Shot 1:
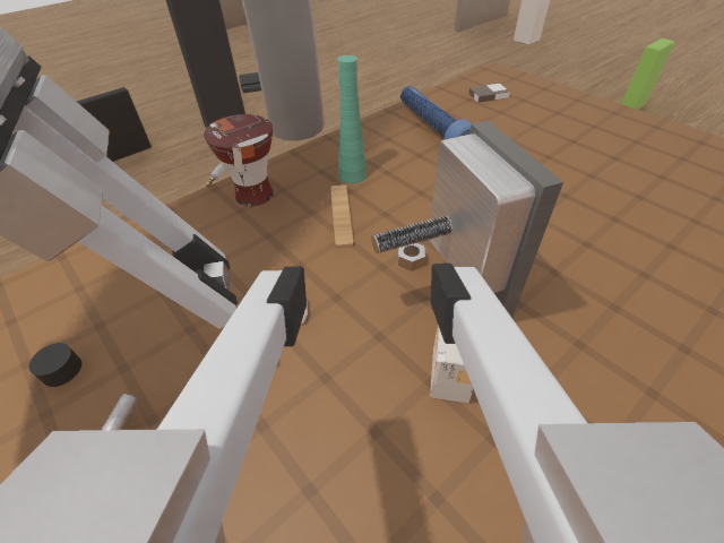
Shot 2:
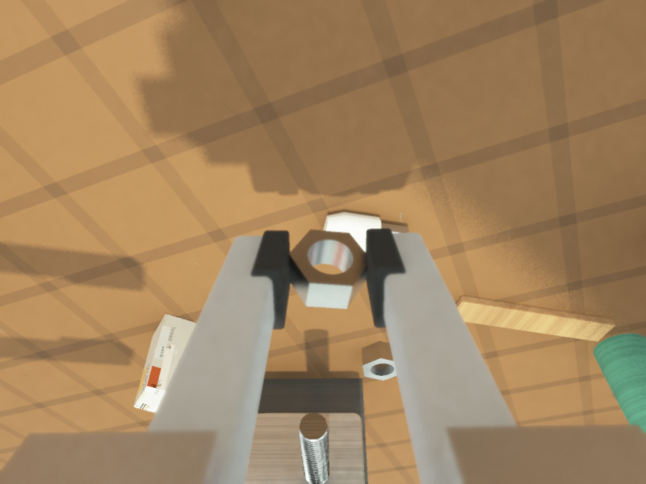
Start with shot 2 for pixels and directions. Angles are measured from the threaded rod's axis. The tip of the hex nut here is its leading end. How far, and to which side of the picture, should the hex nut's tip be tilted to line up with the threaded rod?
8° to the right
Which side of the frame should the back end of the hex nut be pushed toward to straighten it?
Left
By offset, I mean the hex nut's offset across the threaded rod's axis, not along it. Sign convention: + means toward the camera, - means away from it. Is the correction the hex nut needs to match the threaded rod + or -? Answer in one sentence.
The correction is +.
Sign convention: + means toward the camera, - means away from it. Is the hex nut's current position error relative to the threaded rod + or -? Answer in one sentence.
The error is -.
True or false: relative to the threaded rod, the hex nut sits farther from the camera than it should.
True
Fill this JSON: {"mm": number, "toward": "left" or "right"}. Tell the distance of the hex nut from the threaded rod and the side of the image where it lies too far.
{"mm": 6.5, "toward": "right"}
